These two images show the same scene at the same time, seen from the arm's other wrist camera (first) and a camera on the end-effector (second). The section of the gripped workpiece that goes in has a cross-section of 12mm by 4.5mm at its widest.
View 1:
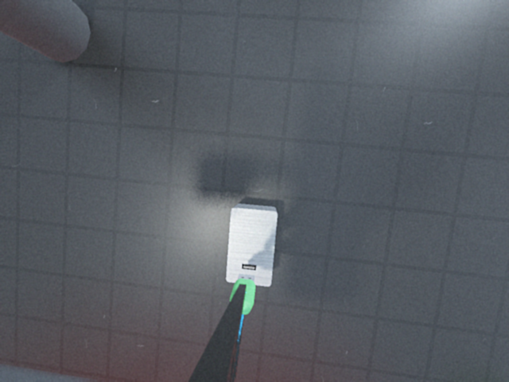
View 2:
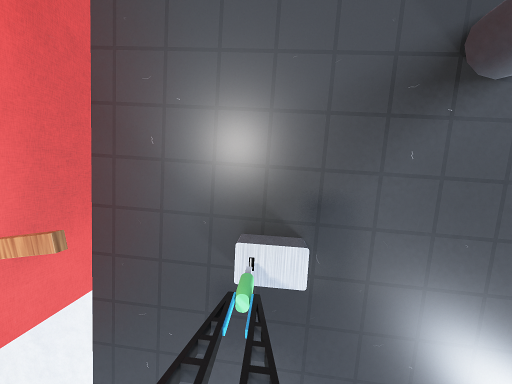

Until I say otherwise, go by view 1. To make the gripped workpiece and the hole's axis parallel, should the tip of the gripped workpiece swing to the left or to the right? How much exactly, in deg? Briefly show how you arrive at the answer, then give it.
Tip at (246, 277)
10 mm back along its center line: (245, 284)
If it were straight, that would be at (245, 284)
The difference has a component of 0.0 px to the left
At about 1.42 px/mm, that's 0.0 / 1.42 = 0.0 mm
Its tail end leans asin(0.0 / 10) = 0° that way
=> 0°
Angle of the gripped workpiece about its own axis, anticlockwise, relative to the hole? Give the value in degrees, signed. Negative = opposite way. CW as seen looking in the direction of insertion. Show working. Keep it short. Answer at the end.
Across its tip, its midline runs from (238, 276) to (254, 277)
Matched to the hole, that would run from (238, 276) to (254, 277)
So it's rolled about 0°
=> 0
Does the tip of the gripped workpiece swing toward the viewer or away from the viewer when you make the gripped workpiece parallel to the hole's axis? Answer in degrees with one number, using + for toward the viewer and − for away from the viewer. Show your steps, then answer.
If it were straight, the gripped workpiece would be seen about 28° from end-on
It's seen about 28° from end-on
Its tail end leans 28 - 28 = 0°
=> 0
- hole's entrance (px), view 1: (248, 267)
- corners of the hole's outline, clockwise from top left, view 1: (241, 263), (256, 265), (256, 270), (241, 269)
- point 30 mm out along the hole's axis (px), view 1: (244, 286)
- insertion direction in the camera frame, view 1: [0.07, -0.07, 1.00]
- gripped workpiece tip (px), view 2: (249, 273)
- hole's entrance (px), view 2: (251, 264)
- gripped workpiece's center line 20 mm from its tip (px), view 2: (245, 288)
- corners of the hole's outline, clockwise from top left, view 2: (249, 257), (254, 257), (253, 271), (248, 270)
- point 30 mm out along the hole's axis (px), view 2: (247, 283)
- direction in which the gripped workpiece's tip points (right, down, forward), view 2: [0.08, -0.08, 0.99]
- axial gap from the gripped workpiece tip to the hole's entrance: 16.7 mm
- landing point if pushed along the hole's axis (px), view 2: (251, 264)
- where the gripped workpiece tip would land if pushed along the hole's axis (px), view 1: (248, 267)
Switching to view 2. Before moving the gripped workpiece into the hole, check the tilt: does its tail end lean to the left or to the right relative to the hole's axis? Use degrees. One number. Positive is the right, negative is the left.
0
